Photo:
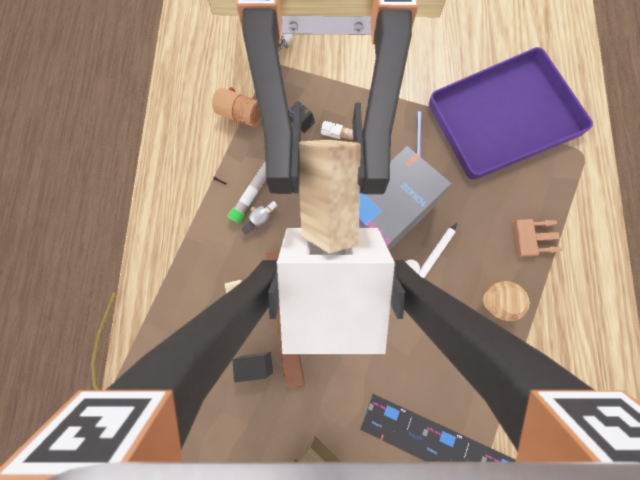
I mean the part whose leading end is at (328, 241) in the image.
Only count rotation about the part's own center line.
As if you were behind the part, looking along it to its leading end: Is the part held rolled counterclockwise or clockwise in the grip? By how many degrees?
counterclockwise, 31°
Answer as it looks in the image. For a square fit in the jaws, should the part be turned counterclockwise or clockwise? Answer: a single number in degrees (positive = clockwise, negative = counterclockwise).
31
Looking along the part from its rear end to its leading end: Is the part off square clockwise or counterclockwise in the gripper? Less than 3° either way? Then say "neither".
counterclockwise
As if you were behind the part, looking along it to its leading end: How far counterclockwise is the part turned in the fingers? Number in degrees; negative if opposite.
31
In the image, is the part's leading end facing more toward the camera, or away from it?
away
